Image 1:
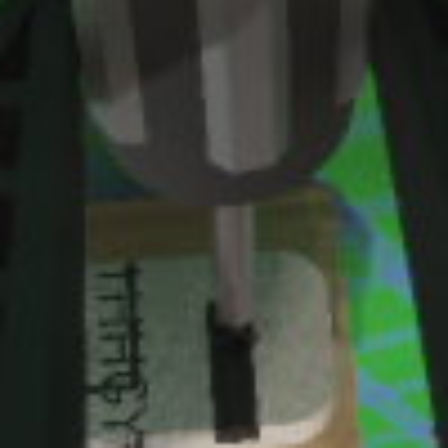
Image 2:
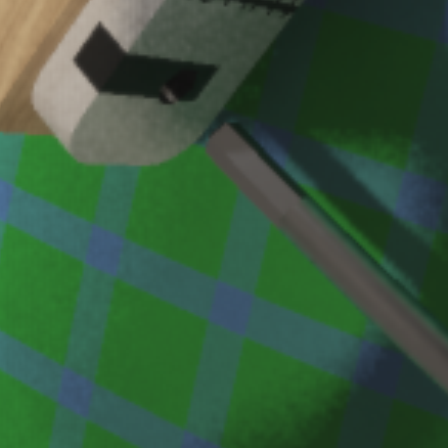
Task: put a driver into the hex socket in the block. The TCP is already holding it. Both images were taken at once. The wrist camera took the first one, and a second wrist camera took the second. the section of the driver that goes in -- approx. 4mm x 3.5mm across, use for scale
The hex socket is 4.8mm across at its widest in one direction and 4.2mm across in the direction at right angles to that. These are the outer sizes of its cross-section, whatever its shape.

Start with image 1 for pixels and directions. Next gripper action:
It's lined up and straight, so slide it straight in.
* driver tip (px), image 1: (235, 312)
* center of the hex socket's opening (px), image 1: (236, 335)
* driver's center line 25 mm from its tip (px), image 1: (229, 185)
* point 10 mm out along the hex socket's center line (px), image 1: (235, 295)
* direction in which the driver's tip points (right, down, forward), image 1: [0.14, 0.62, 0.78]
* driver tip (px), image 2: (220, 135)
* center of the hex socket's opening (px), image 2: (177, 86)
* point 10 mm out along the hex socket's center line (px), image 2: (246, 162)
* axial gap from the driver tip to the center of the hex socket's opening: 6.6 mm
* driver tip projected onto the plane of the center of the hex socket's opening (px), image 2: (176, 86)
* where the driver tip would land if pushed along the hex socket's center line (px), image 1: (236, 338)
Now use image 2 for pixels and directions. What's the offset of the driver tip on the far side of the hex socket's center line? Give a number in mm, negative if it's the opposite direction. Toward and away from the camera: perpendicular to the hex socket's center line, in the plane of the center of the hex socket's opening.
-0.3
